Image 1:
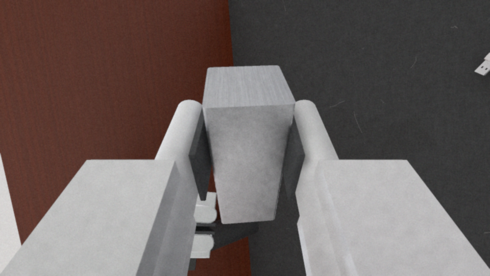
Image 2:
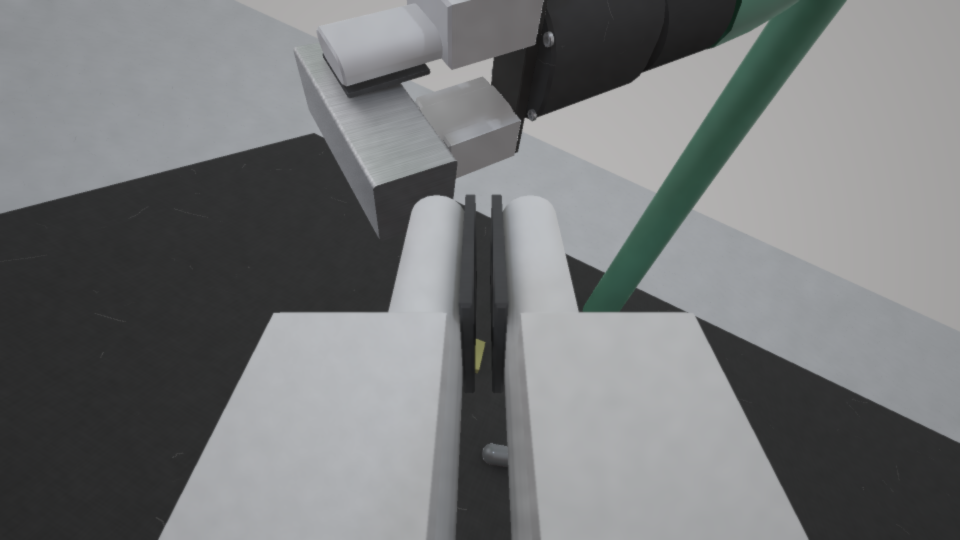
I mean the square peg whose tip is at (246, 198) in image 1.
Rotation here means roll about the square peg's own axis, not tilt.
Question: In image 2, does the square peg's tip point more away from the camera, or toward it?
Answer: Toward
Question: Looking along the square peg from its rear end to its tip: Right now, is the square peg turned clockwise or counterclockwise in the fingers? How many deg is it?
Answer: Counterclockwise, 4°
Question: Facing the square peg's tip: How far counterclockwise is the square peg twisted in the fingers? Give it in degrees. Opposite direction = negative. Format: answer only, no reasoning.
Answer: -4
